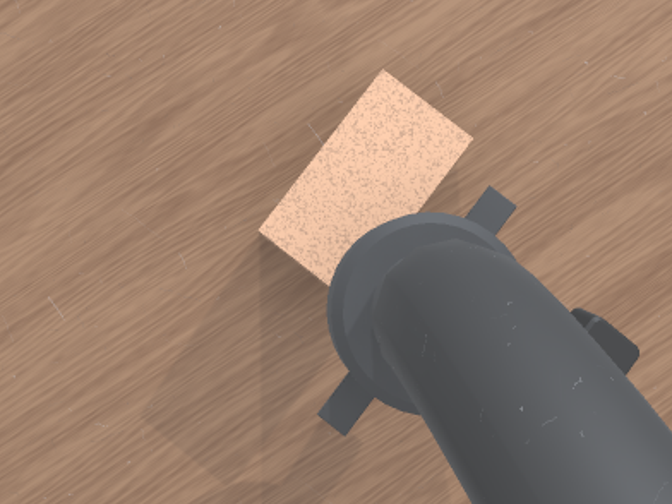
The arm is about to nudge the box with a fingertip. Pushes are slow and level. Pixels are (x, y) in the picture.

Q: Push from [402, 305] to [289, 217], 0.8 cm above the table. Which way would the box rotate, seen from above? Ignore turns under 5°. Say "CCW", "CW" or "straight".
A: CW
